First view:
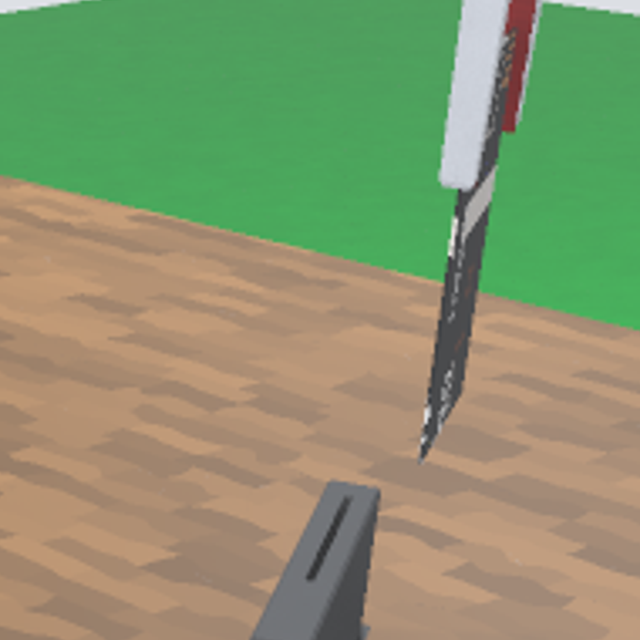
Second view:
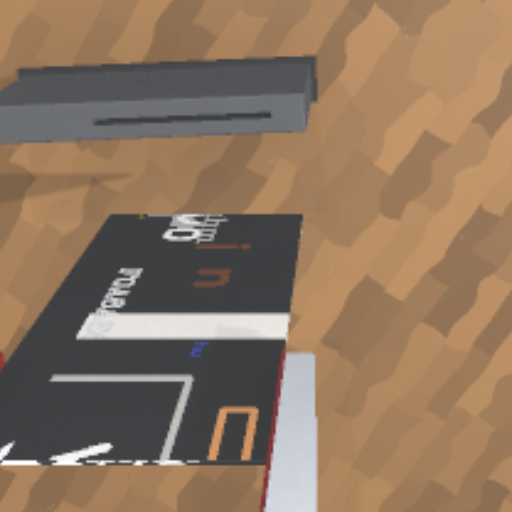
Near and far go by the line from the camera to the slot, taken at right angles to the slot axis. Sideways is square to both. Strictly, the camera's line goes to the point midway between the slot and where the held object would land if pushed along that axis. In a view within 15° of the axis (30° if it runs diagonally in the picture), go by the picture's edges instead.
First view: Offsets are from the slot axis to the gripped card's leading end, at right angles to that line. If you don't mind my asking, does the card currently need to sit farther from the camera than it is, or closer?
closer
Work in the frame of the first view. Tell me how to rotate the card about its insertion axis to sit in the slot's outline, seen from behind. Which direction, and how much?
Counterclockwise, 3 degrees
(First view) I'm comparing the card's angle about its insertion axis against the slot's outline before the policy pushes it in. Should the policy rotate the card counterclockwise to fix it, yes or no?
Yes.
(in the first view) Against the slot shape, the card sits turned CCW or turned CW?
CW
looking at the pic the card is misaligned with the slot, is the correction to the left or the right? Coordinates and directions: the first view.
to the left
